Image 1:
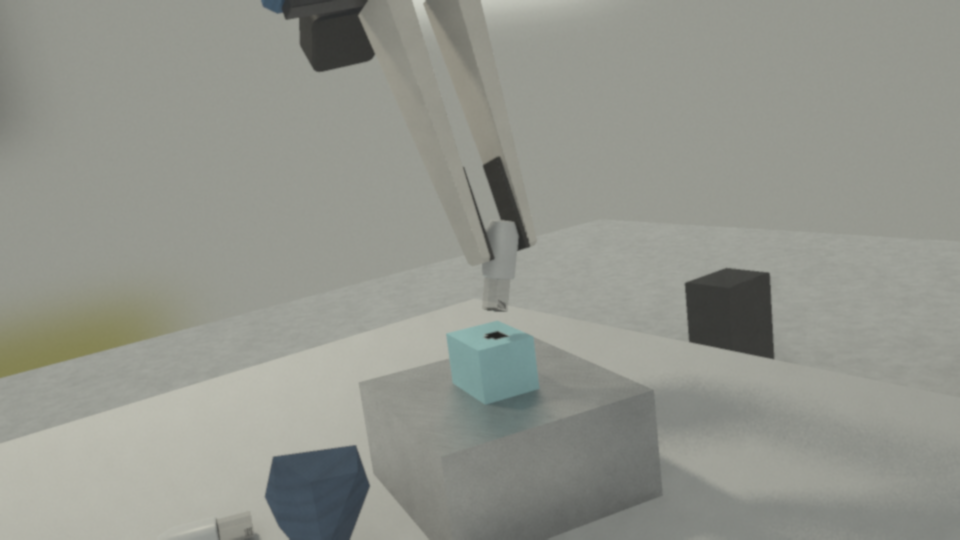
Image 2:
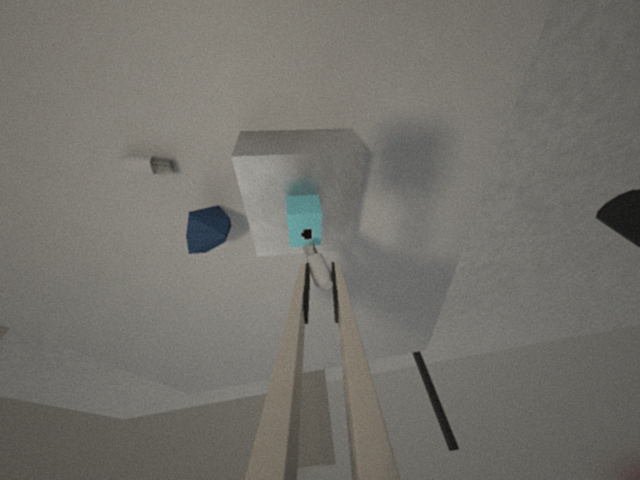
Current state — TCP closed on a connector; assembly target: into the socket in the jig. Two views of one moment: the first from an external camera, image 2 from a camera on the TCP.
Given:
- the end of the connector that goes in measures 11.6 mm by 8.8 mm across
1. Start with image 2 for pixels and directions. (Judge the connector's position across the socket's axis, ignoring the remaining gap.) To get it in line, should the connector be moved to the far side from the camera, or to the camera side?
To the camera side, 2.0 mm.

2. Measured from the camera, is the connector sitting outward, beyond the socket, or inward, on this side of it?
Outward

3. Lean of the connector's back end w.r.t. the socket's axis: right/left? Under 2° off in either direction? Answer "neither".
right
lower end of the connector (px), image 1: (495, 309)
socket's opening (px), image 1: (496, 335)
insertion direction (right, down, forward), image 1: [0.12, 0.97, 0.21]
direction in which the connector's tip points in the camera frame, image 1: [-0.08, 0.99, 0.12]
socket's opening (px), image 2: (307, 234)
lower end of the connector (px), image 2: (308, 246)
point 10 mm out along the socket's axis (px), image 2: (308, 242)
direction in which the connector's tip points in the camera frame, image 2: [-0.33, -0.67, 0.67]
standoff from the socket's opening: 12.7 mm
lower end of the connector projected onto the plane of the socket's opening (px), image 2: (307, 236)
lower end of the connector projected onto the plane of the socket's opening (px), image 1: (498, 336)

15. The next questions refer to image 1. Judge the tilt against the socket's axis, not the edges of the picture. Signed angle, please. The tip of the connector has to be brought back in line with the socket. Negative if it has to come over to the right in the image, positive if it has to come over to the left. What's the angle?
-12°

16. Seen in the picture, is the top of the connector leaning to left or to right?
right
